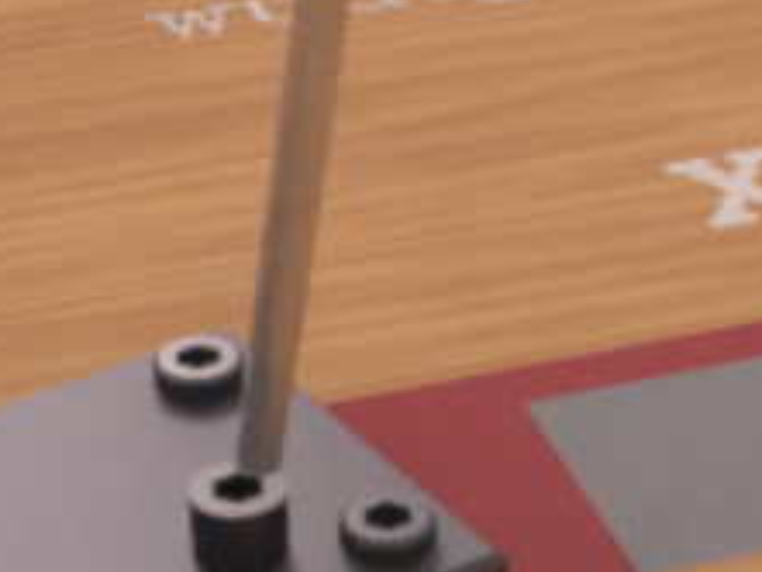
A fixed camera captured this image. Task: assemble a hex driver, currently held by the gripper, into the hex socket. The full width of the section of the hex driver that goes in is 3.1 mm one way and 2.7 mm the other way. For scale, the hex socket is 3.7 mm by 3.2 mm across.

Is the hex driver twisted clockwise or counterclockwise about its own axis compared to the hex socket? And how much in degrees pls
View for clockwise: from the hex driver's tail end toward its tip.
Unclear from this view: somewhere between 18° clockwise and 12° counterclockwise. I'd look again from closer, or from another side.
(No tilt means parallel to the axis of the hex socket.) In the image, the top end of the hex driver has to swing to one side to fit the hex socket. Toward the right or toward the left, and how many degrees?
Toward the left, 7°
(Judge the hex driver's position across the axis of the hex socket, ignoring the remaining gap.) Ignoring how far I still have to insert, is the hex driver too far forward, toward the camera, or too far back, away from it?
It's too far forward.
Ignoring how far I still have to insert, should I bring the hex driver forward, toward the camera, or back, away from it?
I should bring it back.
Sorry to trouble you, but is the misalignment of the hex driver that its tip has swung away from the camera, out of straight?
Yes
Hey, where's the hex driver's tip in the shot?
(257, 462)
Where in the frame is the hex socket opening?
(237, 488)
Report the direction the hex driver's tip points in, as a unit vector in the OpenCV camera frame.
[-0.14, 0.70, 0.70]
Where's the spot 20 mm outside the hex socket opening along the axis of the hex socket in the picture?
(221, 207)
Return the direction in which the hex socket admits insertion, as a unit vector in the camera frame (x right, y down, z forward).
[0.01, 0.86, 0.51]
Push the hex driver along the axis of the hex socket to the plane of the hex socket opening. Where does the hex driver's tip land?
(259, 500)
